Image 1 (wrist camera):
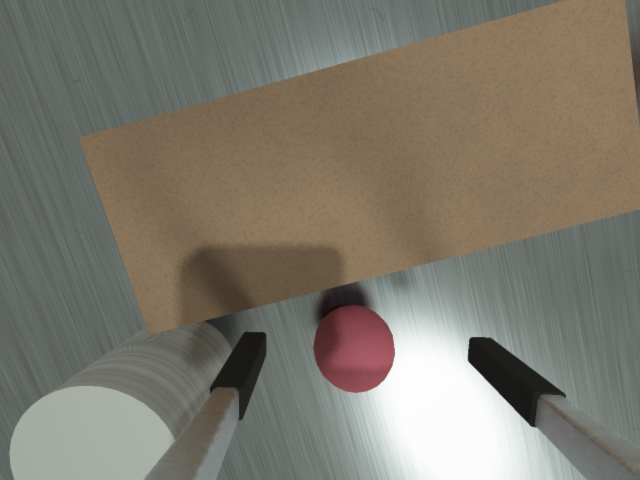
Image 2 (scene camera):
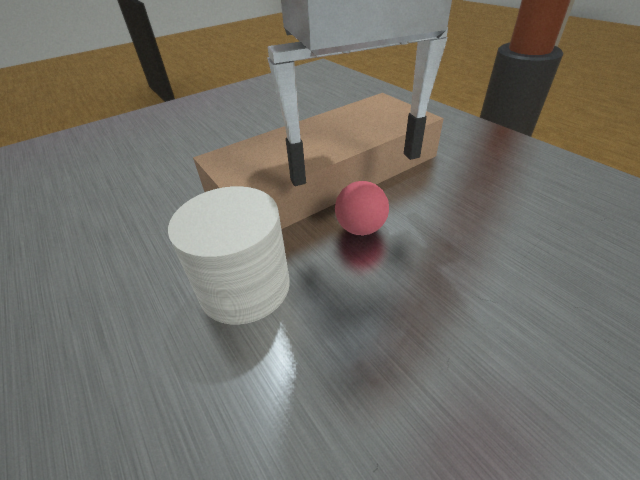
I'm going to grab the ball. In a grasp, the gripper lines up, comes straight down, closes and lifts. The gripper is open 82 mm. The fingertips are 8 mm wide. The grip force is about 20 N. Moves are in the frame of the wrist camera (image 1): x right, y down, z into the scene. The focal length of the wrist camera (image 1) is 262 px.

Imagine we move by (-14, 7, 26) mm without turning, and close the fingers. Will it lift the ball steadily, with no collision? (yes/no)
yes
